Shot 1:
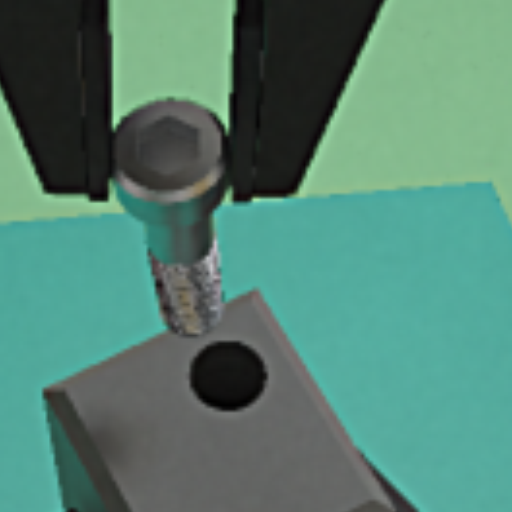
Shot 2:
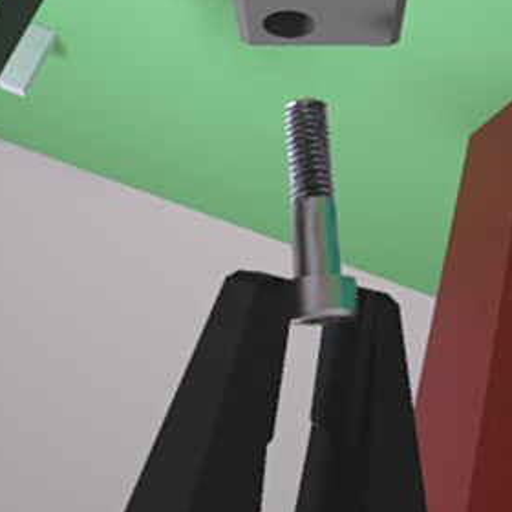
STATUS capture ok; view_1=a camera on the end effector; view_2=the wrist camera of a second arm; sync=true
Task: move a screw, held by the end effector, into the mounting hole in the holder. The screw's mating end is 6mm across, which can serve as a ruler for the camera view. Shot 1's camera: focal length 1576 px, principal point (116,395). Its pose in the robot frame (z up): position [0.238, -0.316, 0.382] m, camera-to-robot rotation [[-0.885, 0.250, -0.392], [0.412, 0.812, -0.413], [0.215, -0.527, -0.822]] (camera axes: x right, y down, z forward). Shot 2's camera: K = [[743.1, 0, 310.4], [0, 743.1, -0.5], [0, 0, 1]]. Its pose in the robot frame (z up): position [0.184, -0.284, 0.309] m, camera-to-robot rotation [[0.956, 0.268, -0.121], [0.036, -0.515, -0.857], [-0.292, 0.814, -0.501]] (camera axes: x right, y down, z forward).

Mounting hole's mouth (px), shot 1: (227,375)
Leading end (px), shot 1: (191,309)
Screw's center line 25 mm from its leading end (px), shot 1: (169,160)
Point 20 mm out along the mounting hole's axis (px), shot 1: (235,277)
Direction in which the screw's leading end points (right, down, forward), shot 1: [0.11, 0.40, 0.91]
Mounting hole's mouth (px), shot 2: (288,24)
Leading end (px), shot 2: (306,106)
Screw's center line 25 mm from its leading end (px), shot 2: (319,301)
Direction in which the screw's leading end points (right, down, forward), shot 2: [-0.06, -0.85, 0.52]
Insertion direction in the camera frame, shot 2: [0.01, -0.84, 0.55]
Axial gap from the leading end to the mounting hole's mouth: 11 mm
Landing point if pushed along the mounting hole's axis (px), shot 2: (307,35)
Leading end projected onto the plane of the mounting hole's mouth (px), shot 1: (189,361)
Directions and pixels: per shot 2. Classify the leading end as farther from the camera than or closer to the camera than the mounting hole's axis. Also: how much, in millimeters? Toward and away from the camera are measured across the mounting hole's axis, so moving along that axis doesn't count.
Farther, 3 mm
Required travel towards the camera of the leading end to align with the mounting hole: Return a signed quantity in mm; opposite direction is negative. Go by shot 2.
+3
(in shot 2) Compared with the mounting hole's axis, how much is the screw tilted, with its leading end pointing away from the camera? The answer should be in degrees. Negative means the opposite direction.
-2
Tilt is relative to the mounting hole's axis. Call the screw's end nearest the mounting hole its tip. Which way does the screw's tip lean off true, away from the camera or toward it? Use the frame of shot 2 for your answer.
Toward
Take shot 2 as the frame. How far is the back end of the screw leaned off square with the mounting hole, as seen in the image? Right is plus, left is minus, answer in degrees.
4°
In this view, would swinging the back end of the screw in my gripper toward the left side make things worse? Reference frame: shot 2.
No
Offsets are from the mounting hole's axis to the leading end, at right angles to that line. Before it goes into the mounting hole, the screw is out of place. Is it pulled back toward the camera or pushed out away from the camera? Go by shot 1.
Pushed out
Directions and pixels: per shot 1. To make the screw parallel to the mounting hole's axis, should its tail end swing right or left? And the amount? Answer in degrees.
Right, 5°
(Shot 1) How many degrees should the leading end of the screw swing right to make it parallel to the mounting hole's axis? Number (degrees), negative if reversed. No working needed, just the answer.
-5
